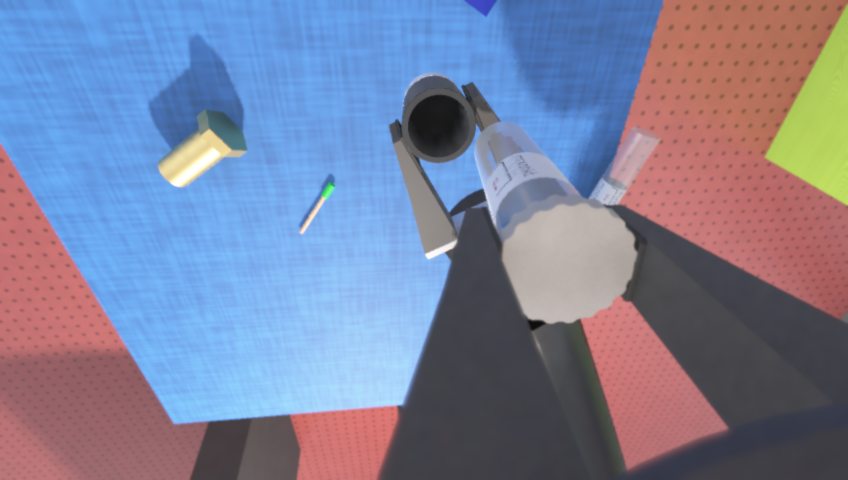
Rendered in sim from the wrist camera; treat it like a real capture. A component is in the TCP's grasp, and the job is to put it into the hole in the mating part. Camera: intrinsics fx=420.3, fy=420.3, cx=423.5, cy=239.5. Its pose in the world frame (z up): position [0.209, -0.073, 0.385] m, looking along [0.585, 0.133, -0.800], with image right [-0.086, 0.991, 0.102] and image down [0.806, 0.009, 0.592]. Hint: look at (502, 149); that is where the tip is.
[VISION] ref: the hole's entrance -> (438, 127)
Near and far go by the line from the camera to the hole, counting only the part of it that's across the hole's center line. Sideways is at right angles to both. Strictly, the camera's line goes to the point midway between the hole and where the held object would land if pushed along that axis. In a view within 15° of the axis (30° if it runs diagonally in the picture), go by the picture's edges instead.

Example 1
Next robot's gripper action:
Swing the component's tail end 3 degrees right, pivoting on its tip. Move the component 21.7 mm left and 25.1 mm to the near side. Then push it straight in.
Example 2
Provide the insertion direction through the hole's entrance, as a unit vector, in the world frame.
[0.16, 0.09, -0.98]
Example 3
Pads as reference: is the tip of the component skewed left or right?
right
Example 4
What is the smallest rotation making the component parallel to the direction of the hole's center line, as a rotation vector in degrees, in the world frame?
[-3, 0, -1]
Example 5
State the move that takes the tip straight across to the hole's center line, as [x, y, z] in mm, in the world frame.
[-8.0, -31.9, -4.1]
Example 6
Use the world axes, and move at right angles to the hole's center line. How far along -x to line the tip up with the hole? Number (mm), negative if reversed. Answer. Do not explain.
8.0
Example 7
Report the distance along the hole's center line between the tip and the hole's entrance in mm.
Hard to tell from nearly end-on: about 0 to 16 mm. A look from the side would help.
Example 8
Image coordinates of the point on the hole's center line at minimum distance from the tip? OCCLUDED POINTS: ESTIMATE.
(439, 128)
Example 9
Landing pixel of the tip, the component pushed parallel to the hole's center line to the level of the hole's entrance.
(501, 148)
